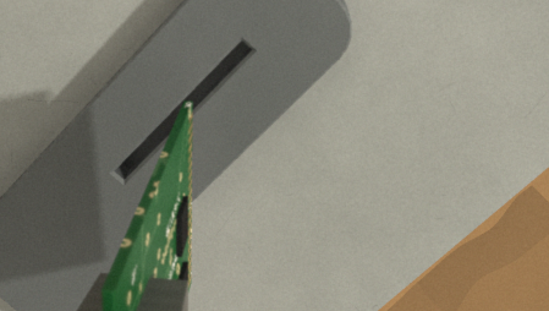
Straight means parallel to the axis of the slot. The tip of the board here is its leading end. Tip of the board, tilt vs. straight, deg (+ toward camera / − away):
3°

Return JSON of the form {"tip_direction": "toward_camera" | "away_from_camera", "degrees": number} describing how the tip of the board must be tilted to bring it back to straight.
{"tip_direction": "away_from_camera", "degrees": 3}

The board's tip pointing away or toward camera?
toward

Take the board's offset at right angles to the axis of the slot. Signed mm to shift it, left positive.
7 mm

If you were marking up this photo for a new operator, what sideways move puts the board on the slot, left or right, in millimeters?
Left, 7 mm

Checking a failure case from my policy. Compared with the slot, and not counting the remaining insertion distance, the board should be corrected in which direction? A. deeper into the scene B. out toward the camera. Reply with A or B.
B

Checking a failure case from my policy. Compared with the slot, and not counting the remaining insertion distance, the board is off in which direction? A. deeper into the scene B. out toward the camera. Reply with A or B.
A

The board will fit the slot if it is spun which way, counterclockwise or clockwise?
clockwise
